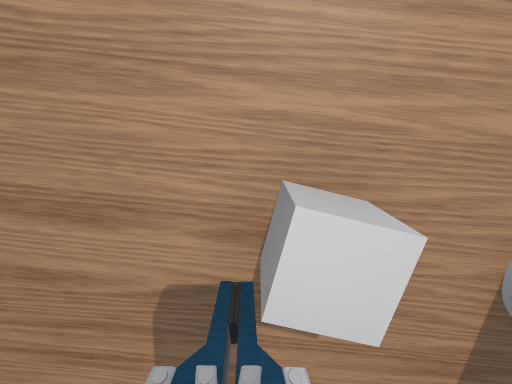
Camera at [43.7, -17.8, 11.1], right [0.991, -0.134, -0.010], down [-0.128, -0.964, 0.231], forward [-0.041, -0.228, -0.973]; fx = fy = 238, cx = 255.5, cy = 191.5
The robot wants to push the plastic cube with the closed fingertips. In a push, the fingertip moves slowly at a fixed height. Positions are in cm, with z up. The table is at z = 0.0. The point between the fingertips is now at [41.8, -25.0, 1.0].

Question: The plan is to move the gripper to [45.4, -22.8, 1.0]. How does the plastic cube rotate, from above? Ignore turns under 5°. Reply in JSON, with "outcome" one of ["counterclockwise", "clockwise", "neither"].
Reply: {"outcome": "clockwise"}

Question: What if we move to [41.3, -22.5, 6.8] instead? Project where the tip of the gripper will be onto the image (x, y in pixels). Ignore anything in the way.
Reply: [176, 364]
